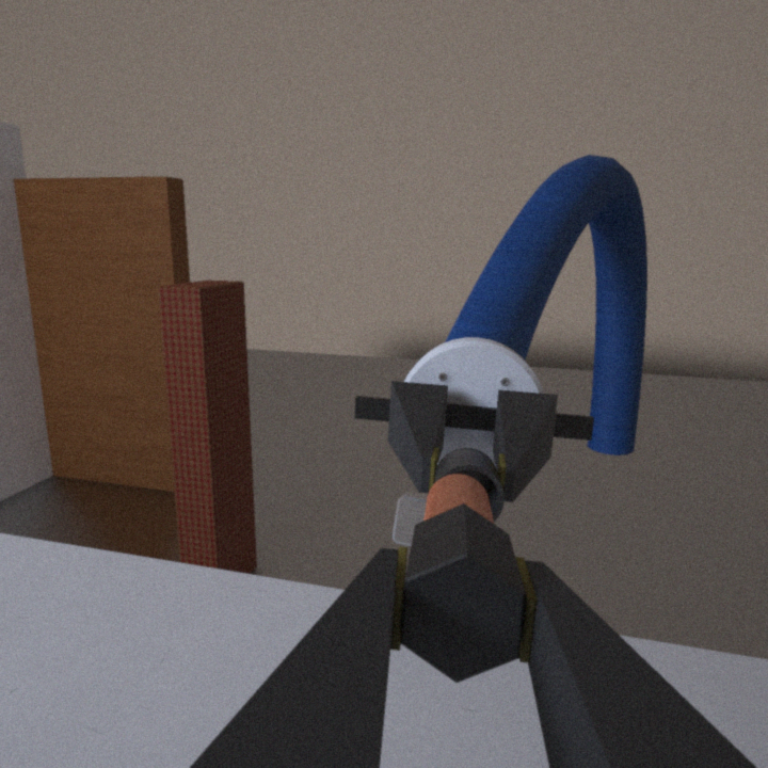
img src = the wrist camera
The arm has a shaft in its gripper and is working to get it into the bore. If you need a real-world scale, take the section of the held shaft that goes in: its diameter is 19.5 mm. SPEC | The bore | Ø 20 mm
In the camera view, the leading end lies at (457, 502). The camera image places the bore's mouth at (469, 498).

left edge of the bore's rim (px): (439, 501)
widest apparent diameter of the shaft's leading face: 49 px
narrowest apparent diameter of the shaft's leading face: 47 px
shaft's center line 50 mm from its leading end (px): (459, 565)
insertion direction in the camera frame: [0.09, -0.15, 0.98]
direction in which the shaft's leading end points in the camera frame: [0.11, -0.09, 0.99]
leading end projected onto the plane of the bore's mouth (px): (456, 489)

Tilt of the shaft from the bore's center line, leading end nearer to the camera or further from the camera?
further

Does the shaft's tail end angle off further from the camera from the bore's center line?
no

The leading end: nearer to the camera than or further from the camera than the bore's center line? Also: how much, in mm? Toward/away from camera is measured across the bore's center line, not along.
nearer, 3.5 mm
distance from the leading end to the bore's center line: 5.2 mm
